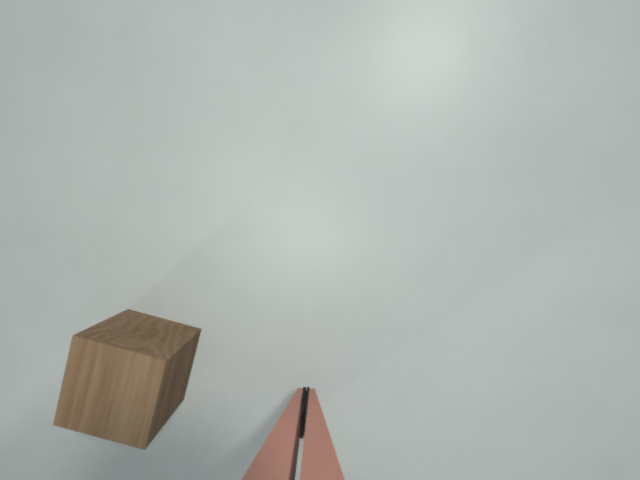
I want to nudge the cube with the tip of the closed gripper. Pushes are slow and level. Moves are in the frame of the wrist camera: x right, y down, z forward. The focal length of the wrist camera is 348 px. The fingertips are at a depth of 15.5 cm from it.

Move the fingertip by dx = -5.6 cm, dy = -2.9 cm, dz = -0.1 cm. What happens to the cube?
It slides, and turns counterclockwise by about 25° (seen from above).
